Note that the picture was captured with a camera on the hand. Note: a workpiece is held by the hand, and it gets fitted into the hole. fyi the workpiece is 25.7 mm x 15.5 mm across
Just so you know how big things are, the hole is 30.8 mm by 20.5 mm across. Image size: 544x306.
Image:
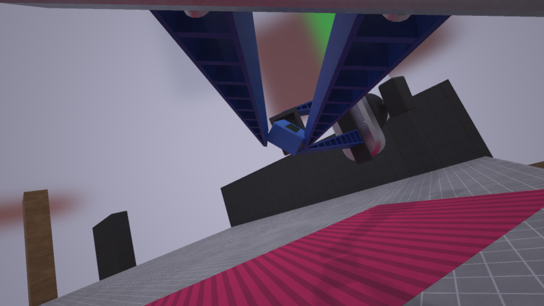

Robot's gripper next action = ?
Tilt the workpiece's tail end 6° right and 15° toward the top of the picture, pivoting on its tip. Twist it 37° clockwise, as seen from its tail end. Move the workpiece 2.5 mm left and 4.1 mm toward the top of the picture. Then slide it straight in.
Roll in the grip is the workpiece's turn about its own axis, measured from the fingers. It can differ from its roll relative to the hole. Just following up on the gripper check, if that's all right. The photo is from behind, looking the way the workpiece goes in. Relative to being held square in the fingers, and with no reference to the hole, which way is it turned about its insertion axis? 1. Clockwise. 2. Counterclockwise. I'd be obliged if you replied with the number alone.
1
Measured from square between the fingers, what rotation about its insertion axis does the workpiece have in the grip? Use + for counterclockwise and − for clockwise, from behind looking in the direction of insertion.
-25°
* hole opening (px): (289, 130)
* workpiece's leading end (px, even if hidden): (292, 132)
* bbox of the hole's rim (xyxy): [274, 112, 305, 148]
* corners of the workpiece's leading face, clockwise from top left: (284, 120), (306, 132), (299, 145), (278, 133)
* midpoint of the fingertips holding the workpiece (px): (285, 139)
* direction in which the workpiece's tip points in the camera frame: [0.22, -0.19, 0.96]
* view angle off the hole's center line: 10°
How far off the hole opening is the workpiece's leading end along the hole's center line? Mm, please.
Can't tell exactly from nearly end-on: roughly 0 to 17 mm. A side view would settle it.
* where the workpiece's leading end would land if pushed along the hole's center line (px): (292, 134)
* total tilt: 16°
